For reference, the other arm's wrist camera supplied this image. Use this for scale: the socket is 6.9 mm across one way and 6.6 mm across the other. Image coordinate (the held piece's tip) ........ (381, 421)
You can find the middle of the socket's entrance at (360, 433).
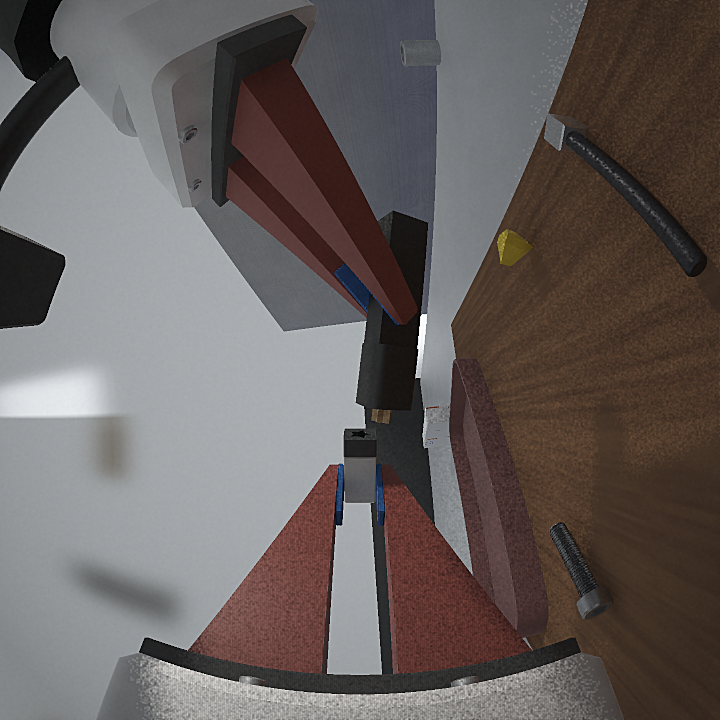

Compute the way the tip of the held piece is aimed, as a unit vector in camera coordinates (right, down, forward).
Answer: [-0.11, 0.99, 0.00]
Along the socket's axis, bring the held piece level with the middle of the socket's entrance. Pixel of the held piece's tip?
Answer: (381, 434)
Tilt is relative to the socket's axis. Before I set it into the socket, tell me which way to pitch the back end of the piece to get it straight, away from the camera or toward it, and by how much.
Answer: Toward the camera by 8.9°
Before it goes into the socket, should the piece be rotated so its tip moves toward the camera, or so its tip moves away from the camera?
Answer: It should be rotated so its tip moves away from the camera.
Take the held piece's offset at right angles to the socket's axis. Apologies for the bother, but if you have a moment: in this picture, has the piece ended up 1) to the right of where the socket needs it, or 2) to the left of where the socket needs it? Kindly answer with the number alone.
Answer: 1
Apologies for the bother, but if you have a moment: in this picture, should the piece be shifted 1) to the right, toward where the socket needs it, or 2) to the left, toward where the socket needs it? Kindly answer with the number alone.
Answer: 2
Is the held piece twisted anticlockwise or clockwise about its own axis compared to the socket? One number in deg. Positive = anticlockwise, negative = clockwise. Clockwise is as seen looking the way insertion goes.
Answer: 23.6
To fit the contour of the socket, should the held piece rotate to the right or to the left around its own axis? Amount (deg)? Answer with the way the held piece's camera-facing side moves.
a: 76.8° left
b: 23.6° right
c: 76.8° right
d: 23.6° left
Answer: d
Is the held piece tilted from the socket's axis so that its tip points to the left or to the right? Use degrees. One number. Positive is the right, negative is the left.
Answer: -6.2
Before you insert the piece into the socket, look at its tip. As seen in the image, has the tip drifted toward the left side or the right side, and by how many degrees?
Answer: The left side, 6.2 degrees
